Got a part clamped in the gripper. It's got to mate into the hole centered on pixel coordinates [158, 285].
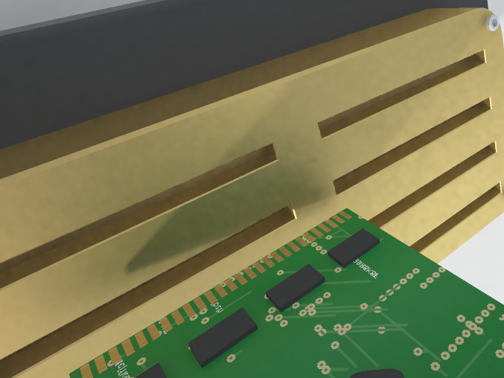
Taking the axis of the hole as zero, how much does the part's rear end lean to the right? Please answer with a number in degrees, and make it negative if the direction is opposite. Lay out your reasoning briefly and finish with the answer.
Leading end at (236, 276)
20 mm back along its center line: (290, 336)
If it were straight, that would be at (278, 336)
The difference has a component of 11.1 px to the right
At about 6.84 px/mm, that's 11.1 / 6.84 = 1.6 mm
Its rear end leans asin(1.6 / 20) = 5° that way, so its leading end points to the left
Answer: 5

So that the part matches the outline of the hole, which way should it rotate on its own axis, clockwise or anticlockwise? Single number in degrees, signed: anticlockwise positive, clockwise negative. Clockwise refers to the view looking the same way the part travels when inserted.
4

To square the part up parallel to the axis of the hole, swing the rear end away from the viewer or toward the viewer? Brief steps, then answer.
If it were straight, the part would be seen about 36° from end-on
It's seen about 42° from end-on
Its rear end leans 42 - 36 = 6° away from the viewer, so its leading end points toward the viewer
Answer: Toward

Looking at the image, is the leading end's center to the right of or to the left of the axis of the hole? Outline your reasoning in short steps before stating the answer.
Leading end at (236, 276), hole at (158, 285)
Gap along the axis ≈ 6.2 mm
Pushed straight in, it lands at (226, 262)
Its miss has a component of 70.9 px to the right
Scale that way ≈ 5.79 px/mm
Offset = 70.9 / 5.79 = 12.2 mm
Answer: Right
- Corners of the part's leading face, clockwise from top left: (74, 369), (343, 209), (344, 214), (78, 376)
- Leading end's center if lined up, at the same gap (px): (165, 302)
